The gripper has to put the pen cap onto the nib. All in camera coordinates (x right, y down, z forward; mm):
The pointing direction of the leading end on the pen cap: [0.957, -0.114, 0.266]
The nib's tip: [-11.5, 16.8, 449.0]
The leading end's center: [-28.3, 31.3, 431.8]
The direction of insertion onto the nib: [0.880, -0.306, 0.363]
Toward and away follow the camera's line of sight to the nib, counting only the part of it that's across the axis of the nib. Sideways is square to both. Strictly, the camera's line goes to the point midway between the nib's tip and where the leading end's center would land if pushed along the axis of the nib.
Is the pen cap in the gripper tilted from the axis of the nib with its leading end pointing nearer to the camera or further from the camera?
Nearer
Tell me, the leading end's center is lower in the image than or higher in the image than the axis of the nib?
Lower
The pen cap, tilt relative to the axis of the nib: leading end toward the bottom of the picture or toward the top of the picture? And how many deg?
12 degrees down
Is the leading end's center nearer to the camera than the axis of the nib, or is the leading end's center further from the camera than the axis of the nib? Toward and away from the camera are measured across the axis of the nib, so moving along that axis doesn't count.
Nearer
